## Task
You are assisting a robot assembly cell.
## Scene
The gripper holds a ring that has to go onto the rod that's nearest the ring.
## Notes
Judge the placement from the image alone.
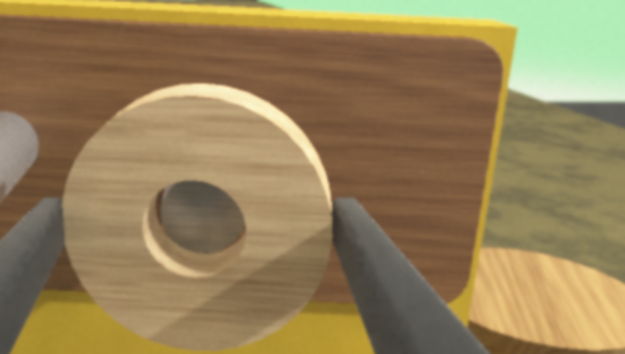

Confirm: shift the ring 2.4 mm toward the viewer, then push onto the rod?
Not yet. That move goes the wrong way. Tilt the ring's back end 7° to the right, pivoting on its leading end. Shift the ring 2.4 mm away from the viewer. Then guide it straight on.
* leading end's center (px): (203, 208)
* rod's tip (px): (203, 214)
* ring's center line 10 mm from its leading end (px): (194, 227)
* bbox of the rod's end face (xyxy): [161, 174, 245, 253]
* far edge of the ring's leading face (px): (197, 321)
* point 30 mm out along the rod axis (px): (199, 282)
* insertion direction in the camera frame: [0.00, -0.30, 0.95]
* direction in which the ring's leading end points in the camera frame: [0.13, -0.29, 0.95]
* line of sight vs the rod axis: 21°
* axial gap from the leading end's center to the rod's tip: 3.2 mm
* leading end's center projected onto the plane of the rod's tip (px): (203, 203)
